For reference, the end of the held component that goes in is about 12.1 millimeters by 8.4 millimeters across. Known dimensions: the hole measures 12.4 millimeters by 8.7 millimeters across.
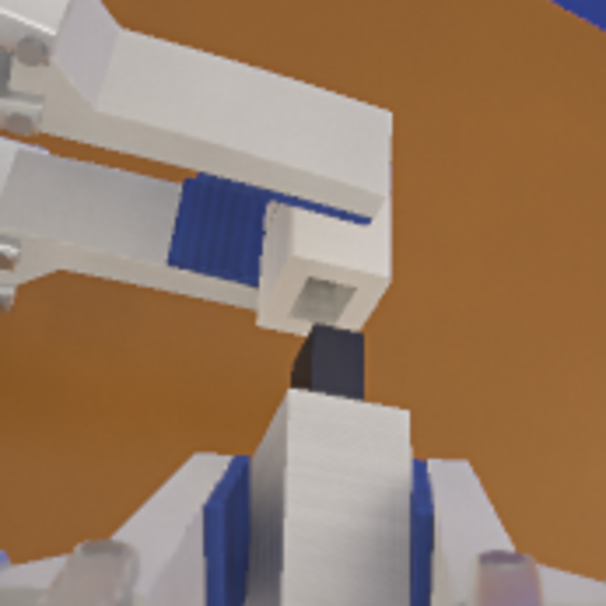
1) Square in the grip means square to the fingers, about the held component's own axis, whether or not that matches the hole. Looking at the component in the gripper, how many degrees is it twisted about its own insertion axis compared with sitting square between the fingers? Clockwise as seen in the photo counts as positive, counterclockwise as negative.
19°

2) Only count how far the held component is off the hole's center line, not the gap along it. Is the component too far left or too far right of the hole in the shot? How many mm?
Right, 1.2 mm

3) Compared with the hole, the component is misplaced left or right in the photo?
Right

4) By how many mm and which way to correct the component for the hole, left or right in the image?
1.2 mm left

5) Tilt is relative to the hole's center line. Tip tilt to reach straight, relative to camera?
3° toward the camera.

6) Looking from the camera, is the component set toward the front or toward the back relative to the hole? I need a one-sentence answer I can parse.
It is set toward the front.

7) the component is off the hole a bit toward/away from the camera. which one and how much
toward, 2.8 mm

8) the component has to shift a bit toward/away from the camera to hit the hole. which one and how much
away, 2.8 mm
